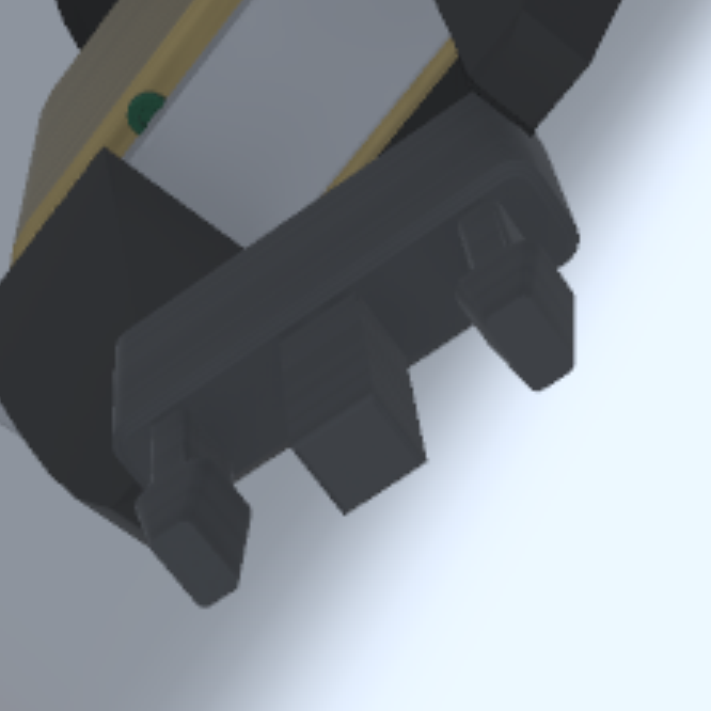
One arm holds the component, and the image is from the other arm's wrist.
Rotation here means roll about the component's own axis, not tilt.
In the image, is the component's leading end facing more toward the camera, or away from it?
Toward

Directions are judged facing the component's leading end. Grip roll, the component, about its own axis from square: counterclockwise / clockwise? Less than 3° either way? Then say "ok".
Clockwise

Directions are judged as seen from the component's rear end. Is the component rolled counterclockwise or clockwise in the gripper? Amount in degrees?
Counterclockwise, 17°

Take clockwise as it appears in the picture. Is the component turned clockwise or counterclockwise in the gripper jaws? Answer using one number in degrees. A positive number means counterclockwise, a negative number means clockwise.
-17
